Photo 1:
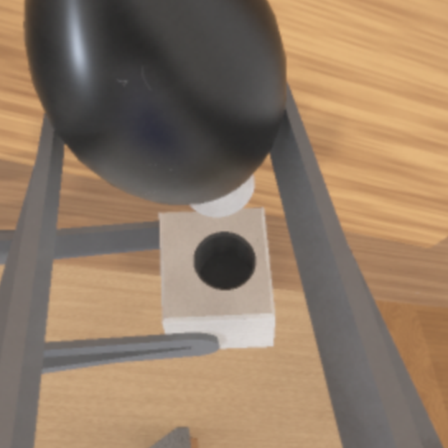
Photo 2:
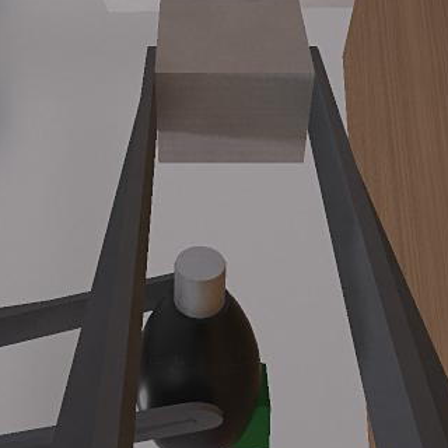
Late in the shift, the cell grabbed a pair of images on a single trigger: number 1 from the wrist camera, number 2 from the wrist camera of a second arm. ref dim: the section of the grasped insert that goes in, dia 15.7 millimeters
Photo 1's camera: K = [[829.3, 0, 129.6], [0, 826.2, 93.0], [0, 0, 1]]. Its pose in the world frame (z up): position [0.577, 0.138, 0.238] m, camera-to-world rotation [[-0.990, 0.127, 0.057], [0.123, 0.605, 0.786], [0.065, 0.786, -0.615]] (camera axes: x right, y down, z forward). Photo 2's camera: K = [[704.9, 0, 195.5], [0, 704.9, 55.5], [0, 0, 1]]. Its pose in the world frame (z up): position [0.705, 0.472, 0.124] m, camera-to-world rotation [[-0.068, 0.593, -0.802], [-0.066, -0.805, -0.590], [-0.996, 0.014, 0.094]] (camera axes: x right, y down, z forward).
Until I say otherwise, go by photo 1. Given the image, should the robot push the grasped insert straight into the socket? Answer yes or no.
No. Tilt the grasped insert's rear end 10.6 degrees right, pivoting on its tip. Move the grasped insert 0.007 m to the far side. Then guide it straight in.
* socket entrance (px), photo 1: (224, 260)
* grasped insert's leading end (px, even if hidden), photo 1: (219, 185)
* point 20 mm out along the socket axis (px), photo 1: (222, 231)
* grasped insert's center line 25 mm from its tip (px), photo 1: (192, 131)
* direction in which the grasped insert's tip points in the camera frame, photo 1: [0.30, 0.51, 0.81]
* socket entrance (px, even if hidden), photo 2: (228, 113)
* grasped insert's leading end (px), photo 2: (200, 262)
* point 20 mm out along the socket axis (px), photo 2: (226, 169)
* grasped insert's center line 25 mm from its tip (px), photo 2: (198, 323)
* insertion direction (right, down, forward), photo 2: [0.00, -0.80, -0.59]
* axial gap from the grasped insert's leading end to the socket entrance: 0.060 m
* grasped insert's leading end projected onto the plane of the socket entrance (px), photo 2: (201, 113)
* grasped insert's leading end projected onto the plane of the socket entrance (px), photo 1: (225, 283)
